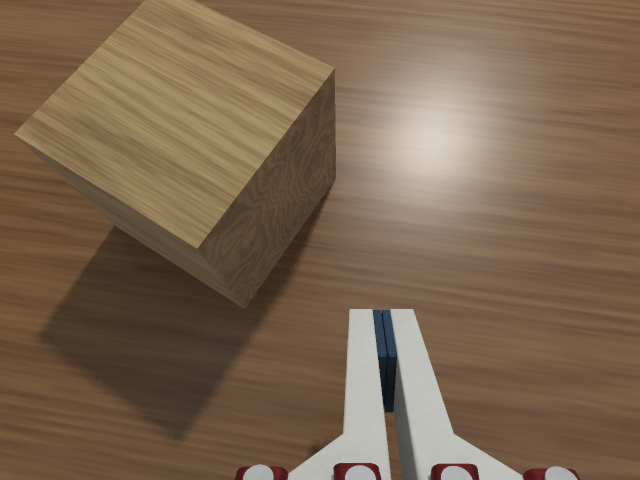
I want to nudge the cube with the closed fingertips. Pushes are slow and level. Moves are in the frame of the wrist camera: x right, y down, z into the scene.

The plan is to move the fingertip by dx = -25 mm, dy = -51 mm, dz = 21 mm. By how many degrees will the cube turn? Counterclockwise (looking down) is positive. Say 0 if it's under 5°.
10
